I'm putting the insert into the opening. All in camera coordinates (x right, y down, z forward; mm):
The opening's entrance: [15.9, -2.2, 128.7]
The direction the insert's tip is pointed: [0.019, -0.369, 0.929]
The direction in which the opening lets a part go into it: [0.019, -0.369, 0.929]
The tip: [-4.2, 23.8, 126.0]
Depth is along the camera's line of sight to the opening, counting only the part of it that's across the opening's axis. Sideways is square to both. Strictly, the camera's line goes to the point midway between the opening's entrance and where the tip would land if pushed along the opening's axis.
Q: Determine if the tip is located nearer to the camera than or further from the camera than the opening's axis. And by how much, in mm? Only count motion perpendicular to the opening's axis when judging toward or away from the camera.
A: 21.9 mm further
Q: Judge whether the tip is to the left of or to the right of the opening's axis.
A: left
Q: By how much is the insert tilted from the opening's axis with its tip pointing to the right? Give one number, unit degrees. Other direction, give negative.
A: 0
